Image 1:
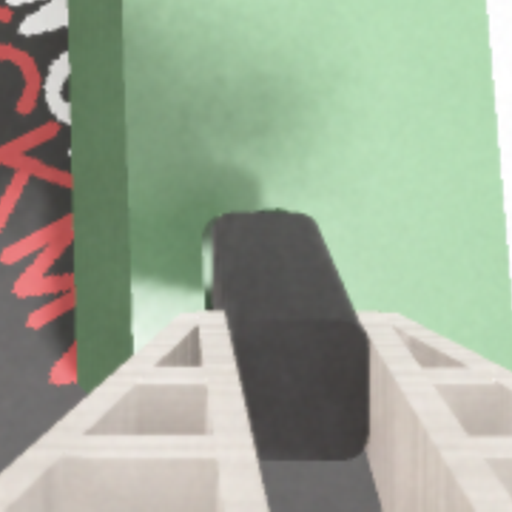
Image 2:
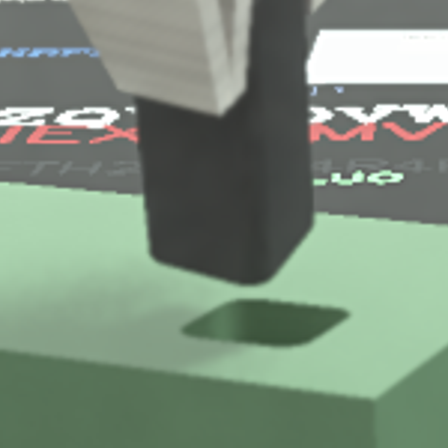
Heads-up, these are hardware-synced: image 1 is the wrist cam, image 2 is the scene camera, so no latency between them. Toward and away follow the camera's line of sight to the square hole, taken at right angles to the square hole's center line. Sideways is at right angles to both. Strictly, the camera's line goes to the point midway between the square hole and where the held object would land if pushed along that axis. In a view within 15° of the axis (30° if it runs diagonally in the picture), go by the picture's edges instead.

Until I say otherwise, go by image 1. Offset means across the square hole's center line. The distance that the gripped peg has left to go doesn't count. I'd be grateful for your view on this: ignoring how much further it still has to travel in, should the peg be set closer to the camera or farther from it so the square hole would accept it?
farther
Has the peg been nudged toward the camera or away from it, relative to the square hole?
Toward it
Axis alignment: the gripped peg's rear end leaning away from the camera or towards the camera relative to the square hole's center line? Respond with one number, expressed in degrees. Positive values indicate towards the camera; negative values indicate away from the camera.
13.9
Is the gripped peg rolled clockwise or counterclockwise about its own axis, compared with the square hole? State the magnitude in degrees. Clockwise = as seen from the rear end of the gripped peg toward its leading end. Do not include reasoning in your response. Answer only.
Clockwise, 0.6°
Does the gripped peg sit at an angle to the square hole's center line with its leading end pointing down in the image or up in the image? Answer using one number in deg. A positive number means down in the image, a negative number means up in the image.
-17.2
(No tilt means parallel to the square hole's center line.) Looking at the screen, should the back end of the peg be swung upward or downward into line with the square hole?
upward
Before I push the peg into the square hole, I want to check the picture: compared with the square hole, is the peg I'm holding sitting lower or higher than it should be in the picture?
higher
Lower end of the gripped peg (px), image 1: (265, 266)
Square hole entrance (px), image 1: (252, 266)
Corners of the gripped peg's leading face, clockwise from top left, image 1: (211, 212), (319, 212), (320, 320), (211, 320)
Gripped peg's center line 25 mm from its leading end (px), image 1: (295, 375)
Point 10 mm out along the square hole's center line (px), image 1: (291, 285)
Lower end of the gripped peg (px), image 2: (232, 236)
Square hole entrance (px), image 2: (266, 322)
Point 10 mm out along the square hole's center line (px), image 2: (262, 214)
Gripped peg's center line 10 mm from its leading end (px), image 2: (225, 143)
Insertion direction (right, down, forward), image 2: [0.01, 0.96, 0.28]
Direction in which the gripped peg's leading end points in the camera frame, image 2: [0.01, 0.79, 0.61]
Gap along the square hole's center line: 8.4 mm
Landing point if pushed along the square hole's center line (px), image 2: (235, 326)
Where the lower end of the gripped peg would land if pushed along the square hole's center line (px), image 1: (235, 252)
